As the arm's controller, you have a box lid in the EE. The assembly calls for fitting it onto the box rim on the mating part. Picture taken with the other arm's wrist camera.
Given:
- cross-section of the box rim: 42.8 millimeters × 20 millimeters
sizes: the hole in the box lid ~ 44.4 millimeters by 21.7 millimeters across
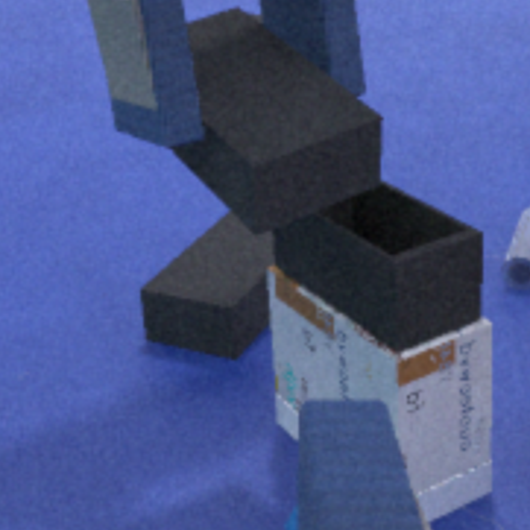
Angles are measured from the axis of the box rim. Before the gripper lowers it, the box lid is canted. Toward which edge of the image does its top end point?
Right
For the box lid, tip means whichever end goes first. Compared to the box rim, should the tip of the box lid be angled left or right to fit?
Right.
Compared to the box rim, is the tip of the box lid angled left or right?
Left.
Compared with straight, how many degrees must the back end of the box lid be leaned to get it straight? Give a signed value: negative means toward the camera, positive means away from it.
+13°
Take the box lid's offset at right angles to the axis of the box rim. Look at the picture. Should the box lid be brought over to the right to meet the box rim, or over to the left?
right
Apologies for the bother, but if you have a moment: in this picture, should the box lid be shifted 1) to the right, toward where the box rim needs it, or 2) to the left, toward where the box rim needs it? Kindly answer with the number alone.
1
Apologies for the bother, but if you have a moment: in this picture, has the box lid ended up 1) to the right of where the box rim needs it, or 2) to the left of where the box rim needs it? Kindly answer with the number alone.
2
